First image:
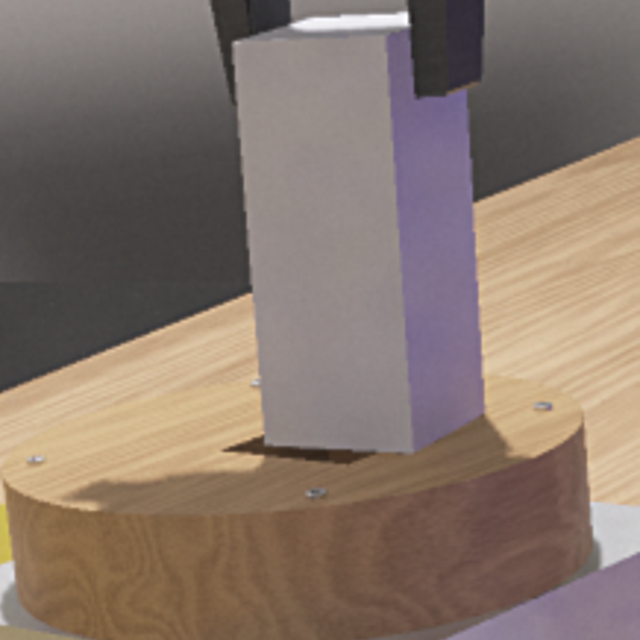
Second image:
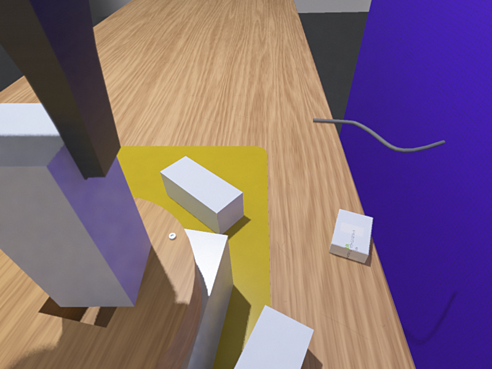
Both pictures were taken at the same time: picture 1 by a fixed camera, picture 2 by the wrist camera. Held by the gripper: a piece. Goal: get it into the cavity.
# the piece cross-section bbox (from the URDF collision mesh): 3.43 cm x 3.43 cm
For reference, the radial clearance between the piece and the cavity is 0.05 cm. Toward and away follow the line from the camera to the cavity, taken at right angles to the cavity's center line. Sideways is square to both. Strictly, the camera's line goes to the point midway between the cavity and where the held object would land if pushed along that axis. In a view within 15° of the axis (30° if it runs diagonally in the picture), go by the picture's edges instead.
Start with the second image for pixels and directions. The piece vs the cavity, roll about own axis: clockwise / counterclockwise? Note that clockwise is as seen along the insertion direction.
Counterclockwise

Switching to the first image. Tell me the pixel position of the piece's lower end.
(375, 429)

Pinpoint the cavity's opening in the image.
(336, 437)

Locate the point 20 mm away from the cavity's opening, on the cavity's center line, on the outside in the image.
(327, 346)

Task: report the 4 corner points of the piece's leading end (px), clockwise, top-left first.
(264, 445), (340, 406), (485, 413), (413, 453)

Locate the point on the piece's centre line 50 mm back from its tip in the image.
(359, 198)

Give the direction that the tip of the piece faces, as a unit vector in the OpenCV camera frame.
[0.13, 0.96, 0.25]

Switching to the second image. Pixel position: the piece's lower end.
(110, 272)

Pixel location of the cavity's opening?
(93, 283)

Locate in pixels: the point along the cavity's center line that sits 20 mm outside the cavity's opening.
(76, 262)

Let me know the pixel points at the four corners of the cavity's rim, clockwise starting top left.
(83, 248), (142, 258), (106, 327), (37, 312)

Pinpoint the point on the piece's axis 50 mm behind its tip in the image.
(68, 208)

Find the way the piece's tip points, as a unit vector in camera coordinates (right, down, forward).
[0.00, 0.73, 0.68]

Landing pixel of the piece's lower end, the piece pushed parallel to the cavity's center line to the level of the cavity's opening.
(110, 273)

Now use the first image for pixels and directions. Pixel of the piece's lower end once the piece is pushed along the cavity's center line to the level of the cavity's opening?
(375, 431)
